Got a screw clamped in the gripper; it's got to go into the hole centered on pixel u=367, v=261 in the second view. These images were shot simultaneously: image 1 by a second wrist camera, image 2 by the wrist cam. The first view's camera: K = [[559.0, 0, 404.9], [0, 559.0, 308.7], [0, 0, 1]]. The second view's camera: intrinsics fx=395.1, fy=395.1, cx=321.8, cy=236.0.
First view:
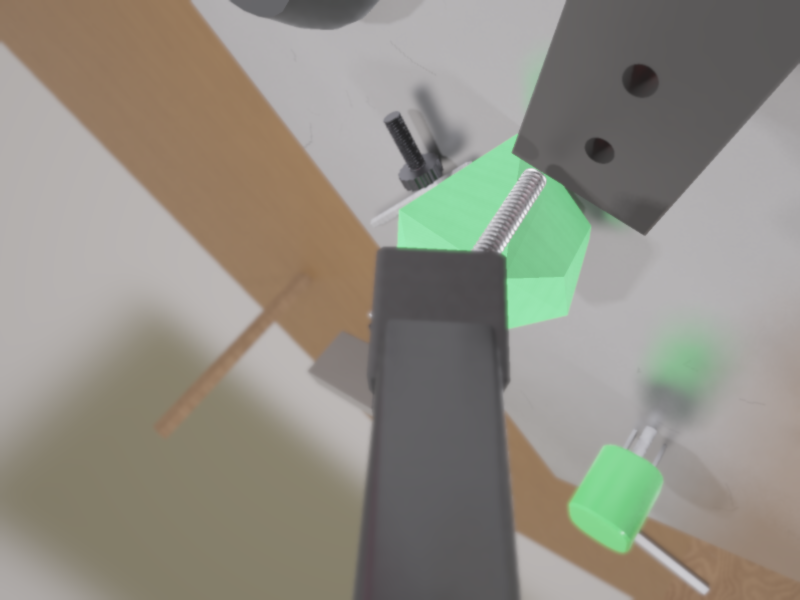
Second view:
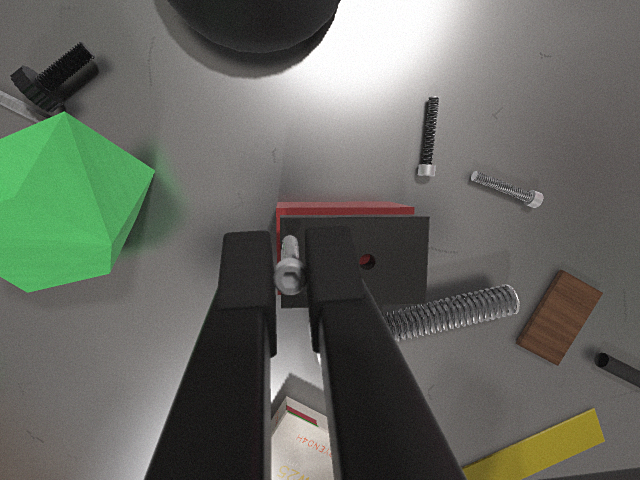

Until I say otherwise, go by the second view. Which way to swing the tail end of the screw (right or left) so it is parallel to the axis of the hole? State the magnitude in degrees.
right, 1°
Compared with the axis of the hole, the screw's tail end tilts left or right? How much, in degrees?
left, 1°
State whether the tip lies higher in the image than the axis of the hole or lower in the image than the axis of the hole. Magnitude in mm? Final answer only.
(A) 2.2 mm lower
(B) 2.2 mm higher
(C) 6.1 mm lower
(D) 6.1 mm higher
D
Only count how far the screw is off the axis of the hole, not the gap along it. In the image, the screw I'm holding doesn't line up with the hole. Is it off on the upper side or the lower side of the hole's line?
upper
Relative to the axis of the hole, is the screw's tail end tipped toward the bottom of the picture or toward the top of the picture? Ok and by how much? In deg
down, 5°
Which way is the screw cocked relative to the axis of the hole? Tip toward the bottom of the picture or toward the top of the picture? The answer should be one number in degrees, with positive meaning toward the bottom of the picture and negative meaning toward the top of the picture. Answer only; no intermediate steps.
-5
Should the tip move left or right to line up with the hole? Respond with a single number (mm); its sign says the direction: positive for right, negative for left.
+20.7
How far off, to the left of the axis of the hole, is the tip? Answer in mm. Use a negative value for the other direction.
+20.7
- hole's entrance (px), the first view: x=640, y=81
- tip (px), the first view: x=535, y=177
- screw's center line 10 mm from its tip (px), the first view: x=504, y=224
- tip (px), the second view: x=290, y=242
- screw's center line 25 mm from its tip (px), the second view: x=290, y=274
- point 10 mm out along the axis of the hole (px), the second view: x=375, y=270
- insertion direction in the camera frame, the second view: [-0.10, -0.15, 0.98]
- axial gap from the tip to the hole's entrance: 3.2 mm
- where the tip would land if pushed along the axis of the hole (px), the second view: x=289, y=240
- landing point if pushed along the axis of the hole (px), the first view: x=546, y=164
